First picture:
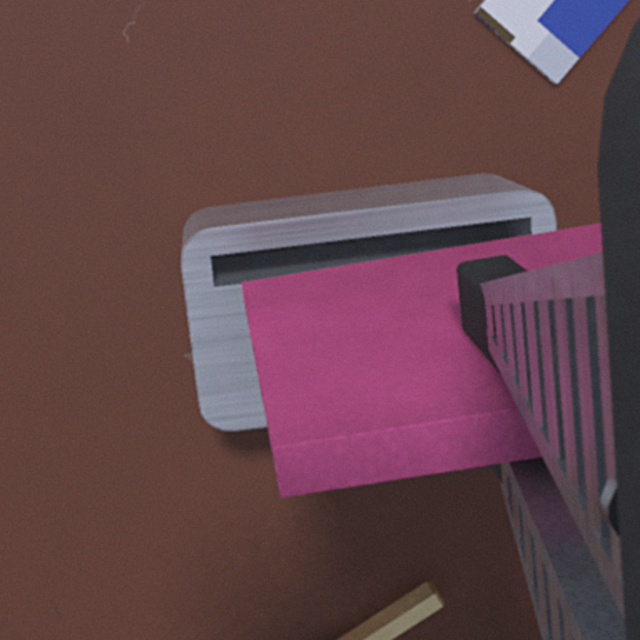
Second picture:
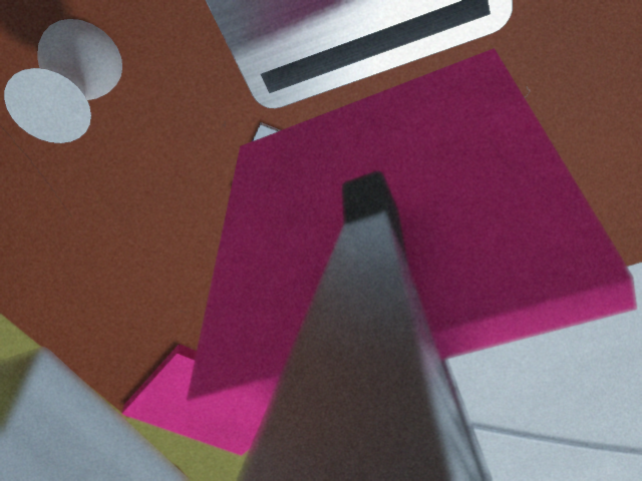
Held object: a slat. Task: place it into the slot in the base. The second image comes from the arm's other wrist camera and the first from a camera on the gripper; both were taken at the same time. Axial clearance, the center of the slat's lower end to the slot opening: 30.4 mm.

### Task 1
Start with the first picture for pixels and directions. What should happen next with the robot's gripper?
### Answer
Swing the slat's back end 2 deg up in the image, pivoting on its leading end. Twist it 3 deg clockwise, as seen from its back end. Shift the slat 4.8 mm left and 2.4 mm down in the image. Then push it straight in.
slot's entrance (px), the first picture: [371, 252]
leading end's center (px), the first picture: [425, 269]
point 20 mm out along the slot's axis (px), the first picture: [387, 271]
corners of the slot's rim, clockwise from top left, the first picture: [210, 255], [531, 216], [532, 248], [213, 287]
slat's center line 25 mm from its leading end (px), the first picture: [459, 305]
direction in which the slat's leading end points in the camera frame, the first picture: [-0.01, -0.29, 0.96]
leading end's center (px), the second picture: [364, 110]
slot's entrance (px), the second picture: [372, 45]
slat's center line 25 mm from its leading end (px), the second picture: [371, 165]
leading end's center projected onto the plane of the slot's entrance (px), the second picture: [356, 57]
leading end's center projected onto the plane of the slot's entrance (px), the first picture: [395, 240]
